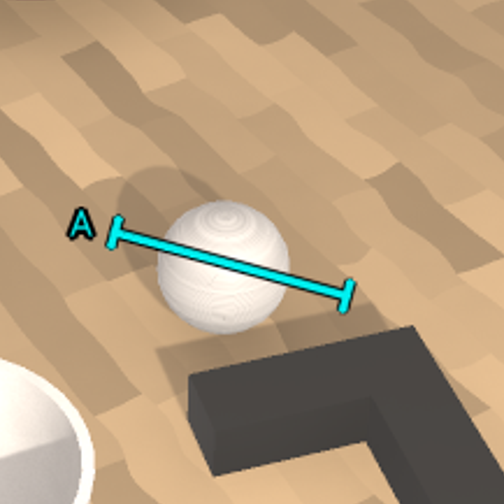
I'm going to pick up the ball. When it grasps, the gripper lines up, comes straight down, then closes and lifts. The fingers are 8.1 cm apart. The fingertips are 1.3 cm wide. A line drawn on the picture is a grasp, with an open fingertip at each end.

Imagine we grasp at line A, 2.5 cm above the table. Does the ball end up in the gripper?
Yes.
